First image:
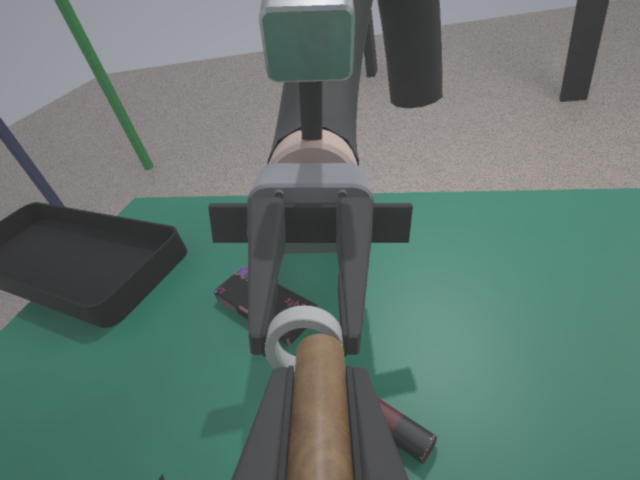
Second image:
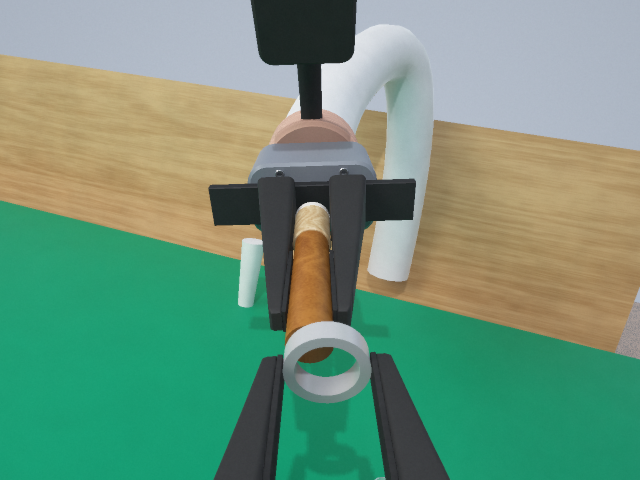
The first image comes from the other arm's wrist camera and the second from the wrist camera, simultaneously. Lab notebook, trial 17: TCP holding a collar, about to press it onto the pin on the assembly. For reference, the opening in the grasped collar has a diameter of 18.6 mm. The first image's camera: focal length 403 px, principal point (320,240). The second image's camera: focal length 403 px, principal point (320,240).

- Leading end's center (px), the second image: (326,354)
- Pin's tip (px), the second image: (309,344)
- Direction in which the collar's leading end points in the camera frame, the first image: [0.00, 0.44, -0.90]
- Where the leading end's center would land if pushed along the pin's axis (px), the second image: (326,348)
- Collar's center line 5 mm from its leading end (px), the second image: (326,366)
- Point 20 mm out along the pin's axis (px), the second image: (308,399)
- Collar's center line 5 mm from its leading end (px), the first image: (304,340)
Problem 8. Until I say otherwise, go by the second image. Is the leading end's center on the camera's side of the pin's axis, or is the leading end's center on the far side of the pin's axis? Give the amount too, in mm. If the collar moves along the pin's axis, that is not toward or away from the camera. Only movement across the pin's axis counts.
Far side, 1 mm
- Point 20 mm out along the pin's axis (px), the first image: (320,314)
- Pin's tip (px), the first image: (320,353)
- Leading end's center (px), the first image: (304,351)
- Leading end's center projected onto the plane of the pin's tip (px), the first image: (303,356)
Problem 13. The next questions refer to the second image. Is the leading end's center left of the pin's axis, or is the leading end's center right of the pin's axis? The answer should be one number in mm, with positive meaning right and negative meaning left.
5
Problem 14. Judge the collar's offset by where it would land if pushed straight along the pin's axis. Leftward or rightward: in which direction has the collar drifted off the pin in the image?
Rightward
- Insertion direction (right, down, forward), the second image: [-0.01, -0.46, 0.89]
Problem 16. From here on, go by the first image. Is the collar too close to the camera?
No.
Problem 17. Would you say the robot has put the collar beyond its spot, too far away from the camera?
Yes
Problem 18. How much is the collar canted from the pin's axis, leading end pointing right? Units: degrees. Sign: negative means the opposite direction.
0
